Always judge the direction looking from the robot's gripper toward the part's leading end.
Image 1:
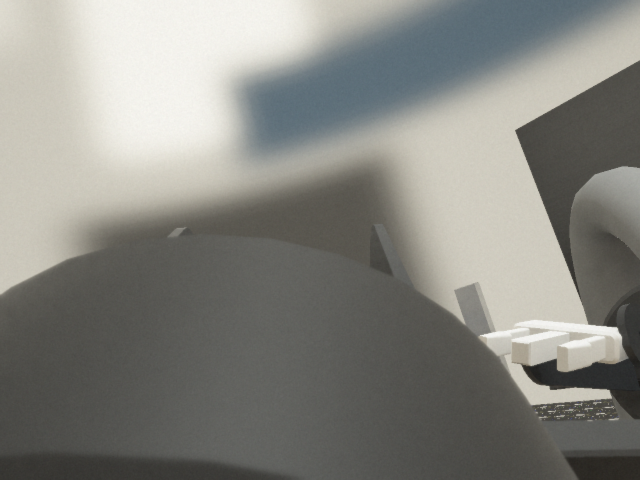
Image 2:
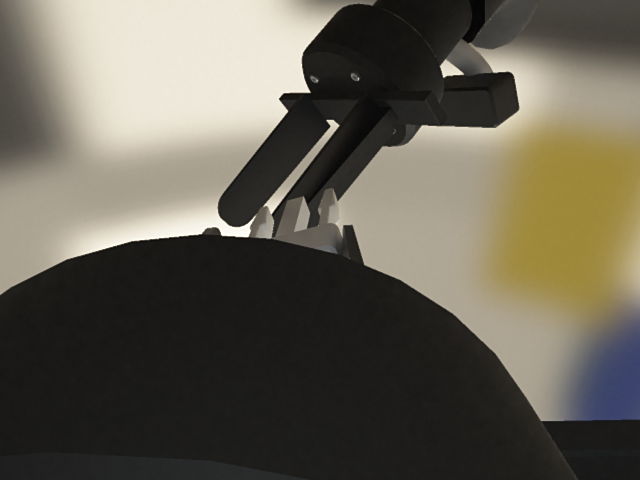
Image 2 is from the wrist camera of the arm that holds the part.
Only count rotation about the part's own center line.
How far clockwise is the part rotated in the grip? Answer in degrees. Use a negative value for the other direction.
-18
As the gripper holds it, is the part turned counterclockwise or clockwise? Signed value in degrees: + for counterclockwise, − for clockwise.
18
